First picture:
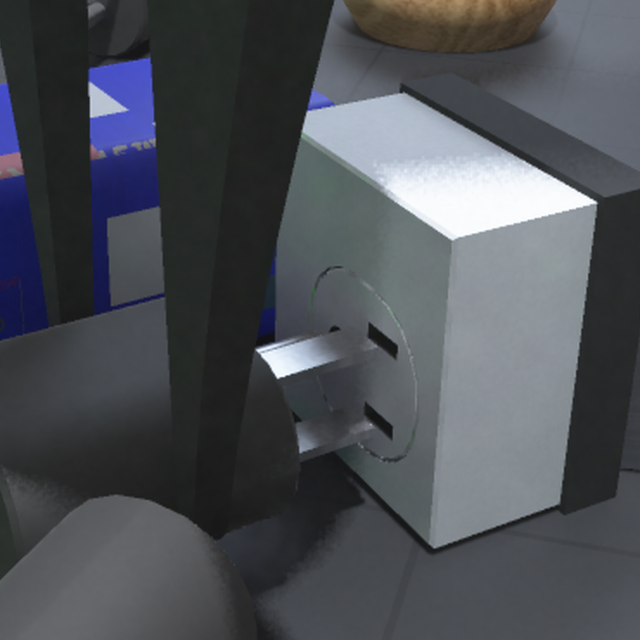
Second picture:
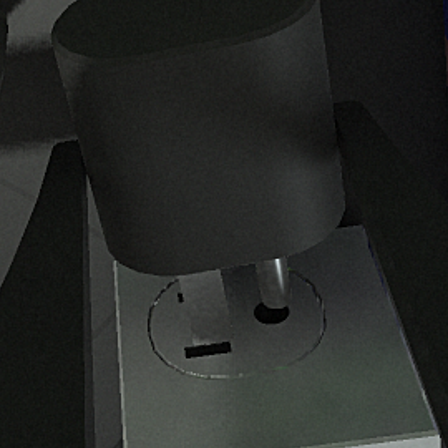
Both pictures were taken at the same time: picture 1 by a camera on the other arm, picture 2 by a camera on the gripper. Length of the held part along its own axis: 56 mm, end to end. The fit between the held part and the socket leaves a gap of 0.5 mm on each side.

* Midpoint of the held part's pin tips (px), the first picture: (344, 364)
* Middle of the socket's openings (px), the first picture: (360, 364)
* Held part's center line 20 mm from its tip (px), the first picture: (218, 403)
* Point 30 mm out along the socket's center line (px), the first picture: (163, 420)
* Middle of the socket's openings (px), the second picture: (235, 317)
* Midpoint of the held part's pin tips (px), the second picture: (241, 306)
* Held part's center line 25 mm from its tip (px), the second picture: (216, 183)
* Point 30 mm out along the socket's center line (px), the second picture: (213, 167)
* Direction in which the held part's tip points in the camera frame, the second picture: [0.22, 0.84, 0.49]
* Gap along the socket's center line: 1.9 mm
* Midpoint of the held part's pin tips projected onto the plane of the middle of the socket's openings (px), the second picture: (242, 315)
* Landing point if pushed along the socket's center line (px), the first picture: (356, 360)
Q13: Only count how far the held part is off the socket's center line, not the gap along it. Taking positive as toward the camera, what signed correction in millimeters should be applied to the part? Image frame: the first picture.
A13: +1.0 mm
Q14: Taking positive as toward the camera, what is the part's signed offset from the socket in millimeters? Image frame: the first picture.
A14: -1.0 mm
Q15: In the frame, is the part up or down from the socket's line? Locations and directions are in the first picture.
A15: It's up from the line in the frame.
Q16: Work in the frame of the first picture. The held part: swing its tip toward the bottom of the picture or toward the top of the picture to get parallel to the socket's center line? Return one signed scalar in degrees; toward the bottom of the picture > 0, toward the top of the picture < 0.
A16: 1
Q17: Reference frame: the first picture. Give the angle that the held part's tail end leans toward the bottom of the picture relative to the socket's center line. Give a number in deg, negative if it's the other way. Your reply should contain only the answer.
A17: 1
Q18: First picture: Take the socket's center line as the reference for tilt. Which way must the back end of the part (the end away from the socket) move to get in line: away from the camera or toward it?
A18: Away from the camera
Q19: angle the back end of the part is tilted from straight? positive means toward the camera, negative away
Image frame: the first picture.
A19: +2°
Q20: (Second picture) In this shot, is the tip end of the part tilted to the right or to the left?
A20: It's tilted to the right.
